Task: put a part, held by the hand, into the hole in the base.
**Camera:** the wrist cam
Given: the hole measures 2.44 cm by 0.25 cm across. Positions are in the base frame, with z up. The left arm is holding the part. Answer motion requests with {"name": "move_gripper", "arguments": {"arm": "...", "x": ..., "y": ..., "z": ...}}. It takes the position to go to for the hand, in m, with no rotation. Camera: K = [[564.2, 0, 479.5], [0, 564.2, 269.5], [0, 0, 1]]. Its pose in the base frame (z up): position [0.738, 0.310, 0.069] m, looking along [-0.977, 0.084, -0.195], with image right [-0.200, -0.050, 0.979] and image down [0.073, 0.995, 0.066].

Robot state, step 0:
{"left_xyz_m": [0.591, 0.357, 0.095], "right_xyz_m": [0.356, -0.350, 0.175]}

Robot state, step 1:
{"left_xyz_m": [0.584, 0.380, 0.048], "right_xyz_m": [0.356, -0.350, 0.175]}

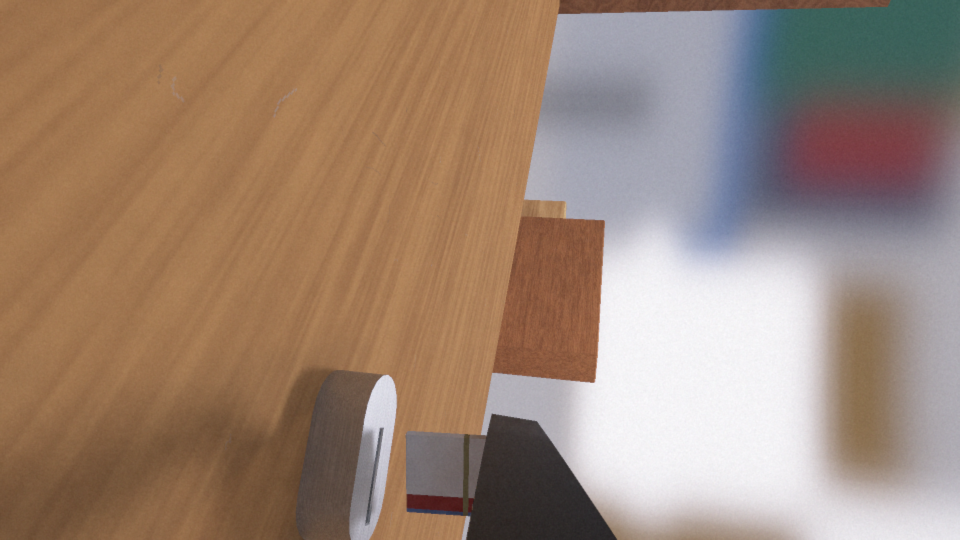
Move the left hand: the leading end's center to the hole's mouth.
{"name": "move_gripper", "arguments": {"arm": "left", "x": 0.590, "y": 0.379, "z": 0.041}}
